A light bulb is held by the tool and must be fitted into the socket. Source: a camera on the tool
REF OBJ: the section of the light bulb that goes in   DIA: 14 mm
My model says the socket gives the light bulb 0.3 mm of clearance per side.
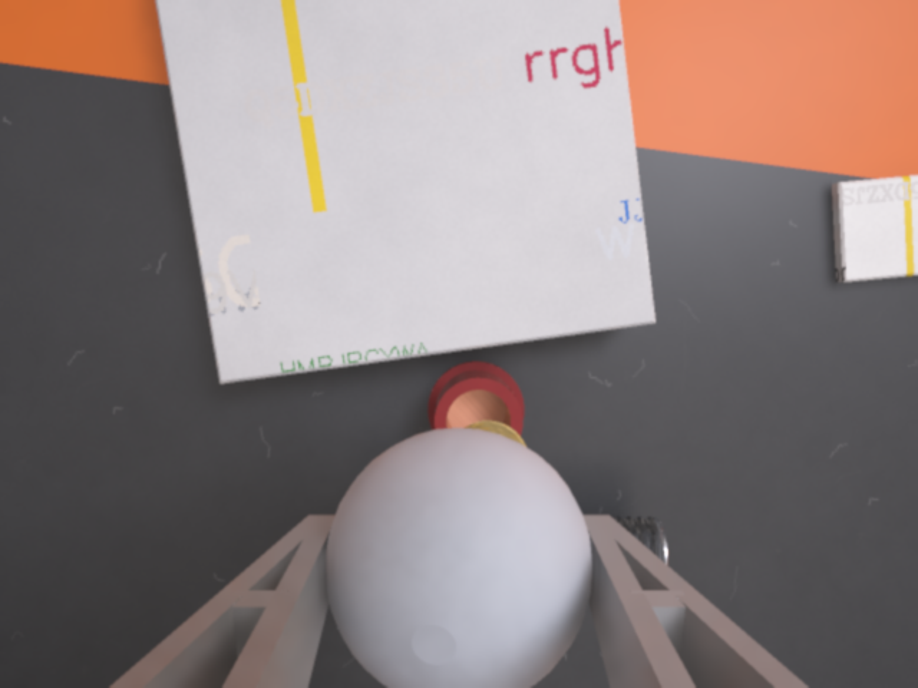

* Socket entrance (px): (478, 421)
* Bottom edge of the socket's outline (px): (478, 453)
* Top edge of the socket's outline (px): (478, 390)
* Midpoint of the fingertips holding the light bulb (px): (459, 538)
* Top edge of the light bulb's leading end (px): (488, 420)
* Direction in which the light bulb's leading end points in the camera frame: [0.16, -0.22, 0.96]
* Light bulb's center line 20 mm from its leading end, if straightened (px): (497, 493)
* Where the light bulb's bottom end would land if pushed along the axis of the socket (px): (478, 415)
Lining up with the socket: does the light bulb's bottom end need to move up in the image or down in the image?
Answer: Down
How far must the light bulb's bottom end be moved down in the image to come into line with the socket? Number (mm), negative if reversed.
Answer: 1
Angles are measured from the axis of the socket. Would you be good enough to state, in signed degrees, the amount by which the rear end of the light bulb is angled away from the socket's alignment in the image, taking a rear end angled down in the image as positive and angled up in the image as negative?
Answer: +8°
